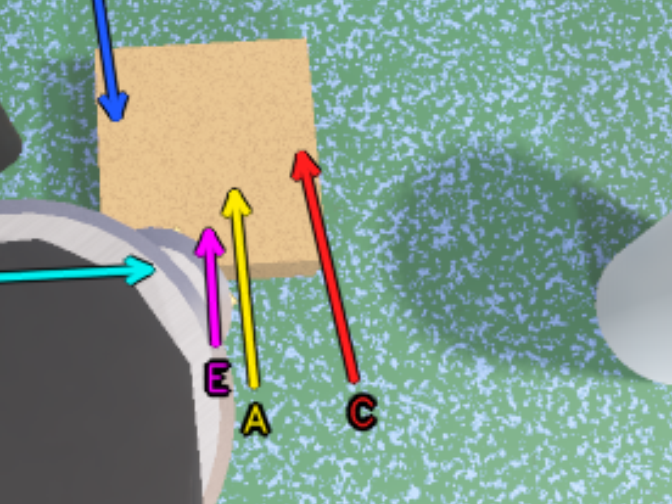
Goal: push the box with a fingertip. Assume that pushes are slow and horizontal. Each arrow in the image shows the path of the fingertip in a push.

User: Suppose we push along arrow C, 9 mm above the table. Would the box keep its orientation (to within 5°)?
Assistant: No
